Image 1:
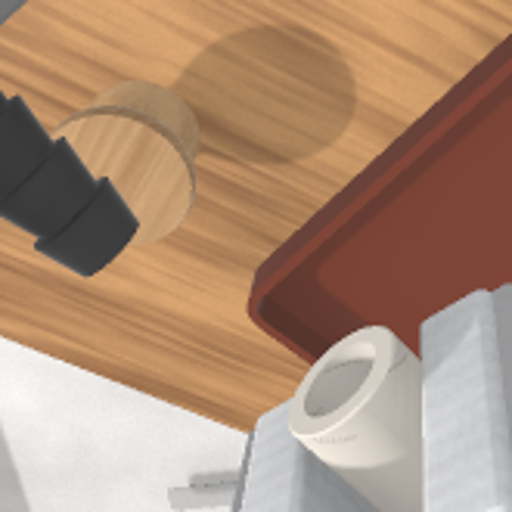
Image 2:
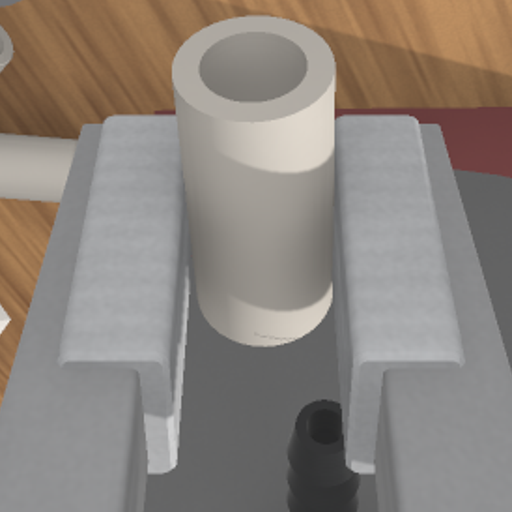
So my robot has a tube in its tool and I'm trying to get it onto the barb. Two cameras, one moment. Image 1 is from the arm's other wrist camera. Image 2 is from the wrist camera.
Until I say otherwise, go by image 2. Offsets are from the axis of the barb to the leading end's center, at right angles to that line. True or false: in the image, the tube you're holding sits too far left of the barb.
True
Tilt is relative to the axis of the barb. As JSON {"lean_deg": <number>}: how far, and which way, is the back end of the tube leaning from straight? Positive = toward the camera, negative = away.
{"lean_deg": 2}
